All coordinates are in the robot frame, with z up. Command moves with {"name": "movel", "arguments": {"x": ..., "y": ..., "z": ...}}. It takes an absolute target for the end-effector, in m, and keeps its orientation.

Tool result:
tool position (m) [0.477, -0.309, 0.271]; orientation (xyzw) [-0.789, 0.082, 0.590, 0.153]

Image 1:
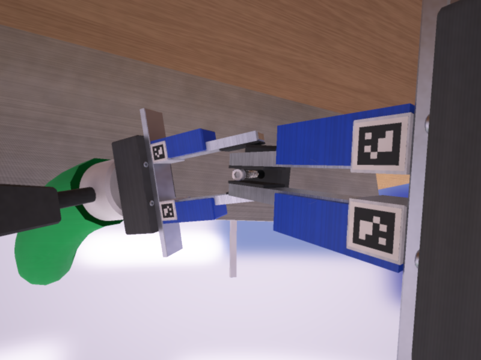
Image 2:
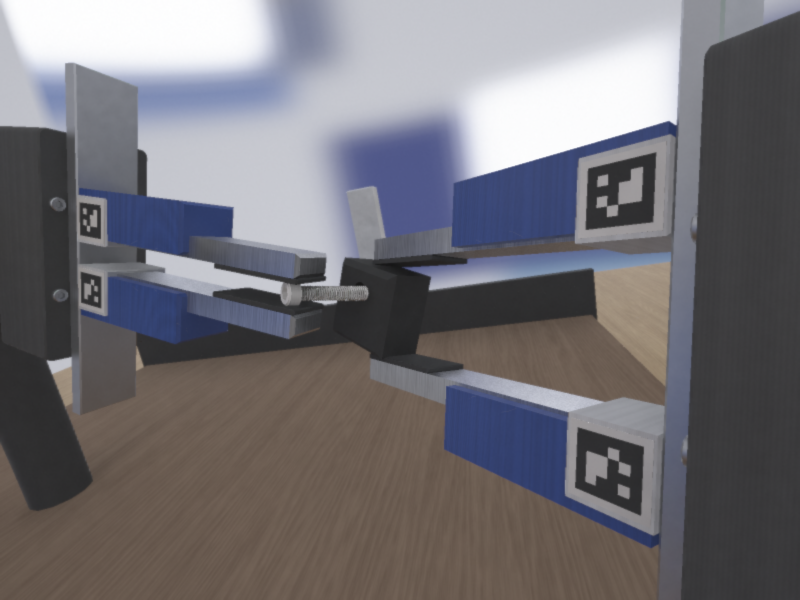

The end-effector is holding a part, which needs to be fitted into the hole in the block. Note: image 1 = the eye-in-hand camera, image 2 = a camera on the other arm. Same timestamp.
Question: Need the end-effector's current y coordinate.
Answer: -0.309 m
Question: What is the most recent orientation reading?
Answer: [-0.789, 0.082, 0.590, 0.153]
